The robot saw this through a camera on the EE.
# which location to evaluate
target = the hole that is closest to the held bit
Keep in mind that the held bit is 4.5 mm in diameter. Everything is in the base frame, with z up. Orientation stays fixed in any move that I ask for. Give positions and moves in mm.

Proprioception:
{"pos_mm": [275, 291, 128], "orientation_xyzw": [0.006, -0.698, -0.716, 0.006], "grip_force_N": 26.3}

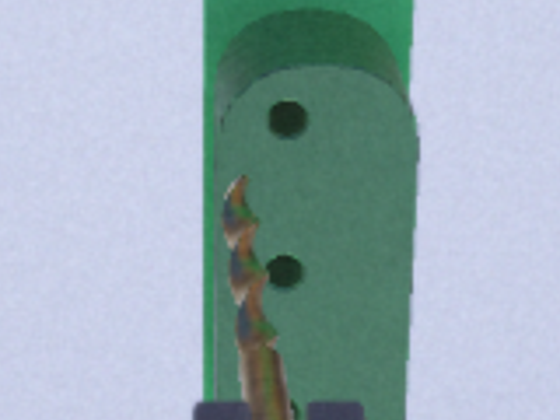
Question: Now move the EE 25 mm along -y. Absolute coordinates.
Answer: [275, 266, 128]
